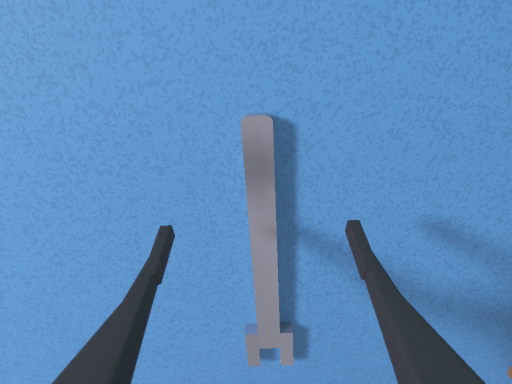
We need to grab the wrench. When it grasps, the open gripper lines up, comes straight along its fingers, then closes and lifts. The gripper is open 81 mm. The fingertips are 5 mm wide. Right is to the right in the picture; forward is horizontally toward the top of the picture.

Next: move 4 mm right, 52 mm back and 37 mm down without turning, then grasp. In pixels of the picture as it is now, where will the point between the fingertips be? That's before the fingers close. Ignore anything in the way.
(264, 264)

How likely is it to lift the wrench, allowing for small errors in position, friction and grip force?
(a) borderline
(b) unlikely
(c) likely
c
